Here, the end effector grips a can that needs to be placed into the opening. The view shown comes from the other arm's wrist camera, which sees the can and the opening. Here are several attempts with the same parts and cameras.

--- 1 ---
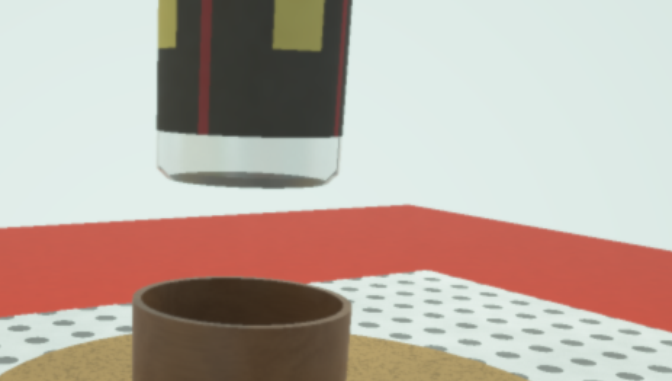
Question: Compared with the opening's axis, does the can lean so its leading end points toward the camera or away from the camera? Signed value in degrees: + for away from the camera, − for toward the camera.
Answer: 0
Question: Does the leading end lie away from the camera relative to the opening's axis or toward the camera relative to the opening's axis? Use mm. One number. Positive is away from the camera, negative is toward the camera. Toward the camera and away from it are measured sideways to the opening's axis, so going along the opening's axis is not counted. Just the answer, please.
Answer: 0.0
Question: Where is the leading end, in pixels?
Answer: (246, 179)

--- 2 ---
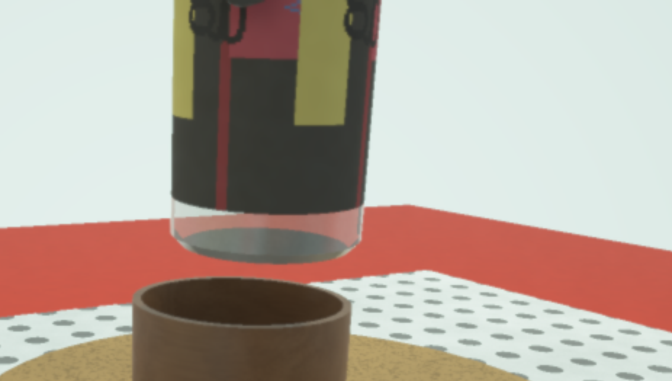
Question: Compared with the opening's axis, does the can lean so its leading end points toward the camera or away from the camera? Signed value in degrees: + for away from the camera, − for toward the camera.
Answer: 3
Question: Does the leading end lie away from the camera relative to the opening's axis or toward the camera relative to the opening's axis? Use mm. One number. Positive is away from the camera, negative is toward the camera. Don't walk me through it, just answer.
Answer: -8.6
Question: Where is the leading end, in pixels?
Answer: (264, 244)

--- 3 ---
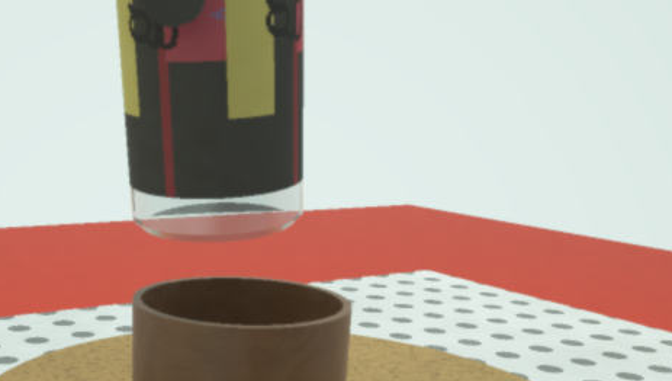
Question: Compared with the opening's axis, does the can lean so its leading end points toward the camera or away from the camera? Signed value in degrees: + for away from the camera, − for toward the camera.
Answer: 7
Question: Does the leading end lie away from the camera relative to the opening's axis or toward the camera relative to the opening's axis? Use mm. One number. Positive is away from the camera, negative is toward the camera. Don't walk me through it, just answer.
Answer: 10.5
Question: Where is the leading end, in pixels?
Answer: (217, 220)

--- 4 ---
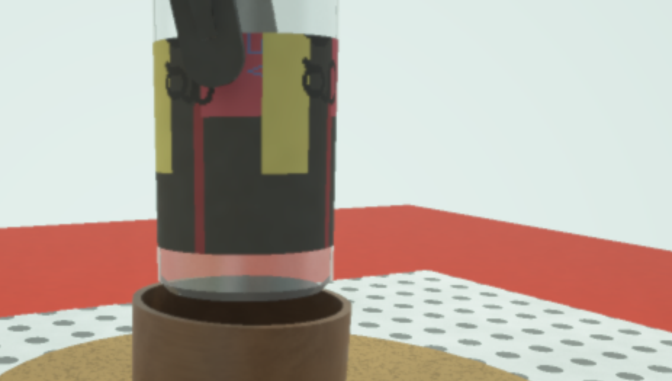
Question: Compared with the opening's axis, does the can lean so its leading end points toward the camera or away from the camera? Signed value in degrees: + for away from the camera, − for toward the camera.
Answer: -3
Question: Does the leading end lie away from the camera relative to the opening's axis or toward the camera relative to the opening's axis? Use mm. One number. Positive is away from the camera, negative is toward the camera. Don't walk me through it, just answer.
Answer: 2.9
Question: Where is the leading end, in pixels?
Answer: (245, 287)

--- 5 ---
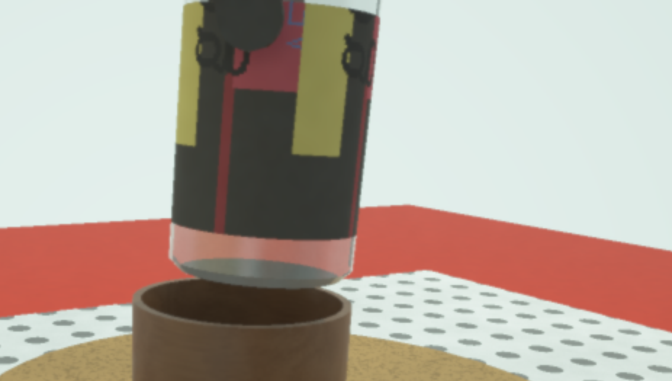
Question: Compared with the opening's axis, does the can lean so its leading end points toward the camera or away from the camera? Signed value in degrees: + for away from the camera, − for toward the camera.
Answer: -2
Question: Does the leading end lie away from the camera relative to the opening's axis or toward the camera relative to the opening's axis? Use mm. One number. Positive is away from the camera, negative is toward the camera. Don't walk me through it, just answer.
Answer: -4.5
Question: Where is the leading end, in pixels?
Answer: (259, 272)

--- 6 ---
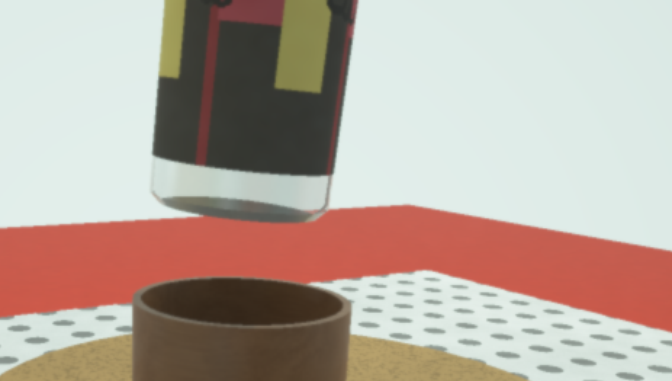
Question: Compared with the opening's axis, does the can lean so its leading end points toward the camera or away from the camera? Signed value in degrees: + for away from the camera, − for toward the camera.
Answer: 0
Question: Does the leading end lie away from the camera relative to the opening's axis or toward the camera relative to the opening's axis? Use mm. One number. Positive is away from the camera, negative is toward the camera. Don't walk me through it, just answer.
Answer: 1.6
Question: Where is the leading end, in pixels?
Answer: (237, 208)

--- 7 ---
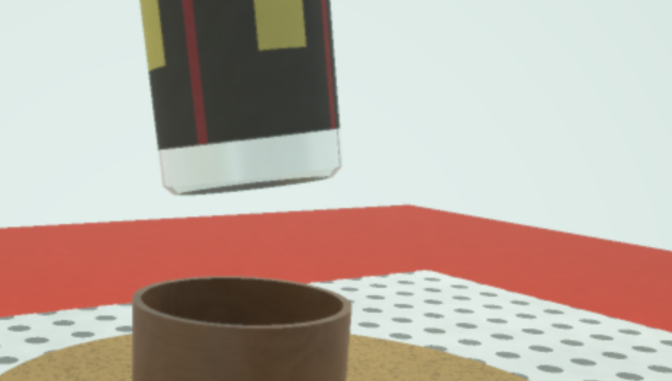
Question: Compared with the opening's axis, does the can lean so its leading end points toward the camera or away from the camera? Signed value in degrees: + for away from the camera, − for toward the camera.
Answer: -3
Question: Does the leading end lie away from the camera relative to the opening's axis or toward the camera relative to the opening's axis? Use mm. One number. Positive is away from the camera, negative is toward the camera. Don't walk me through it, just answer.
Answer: 2.0
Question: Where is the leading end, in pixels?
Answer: (252, 185)

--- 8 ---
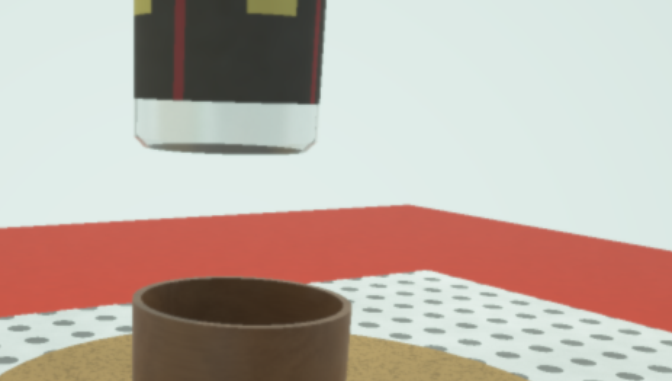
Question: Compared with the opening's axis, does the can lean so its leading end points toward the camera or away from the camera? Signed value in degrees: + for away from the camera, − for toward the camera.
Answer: 0
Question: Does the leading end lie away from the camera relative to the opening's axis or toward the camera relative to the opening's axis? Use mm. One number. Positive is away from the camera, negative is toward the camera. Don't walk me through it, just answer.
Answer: 1.2
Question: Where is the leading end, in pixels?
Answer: (224, 148)
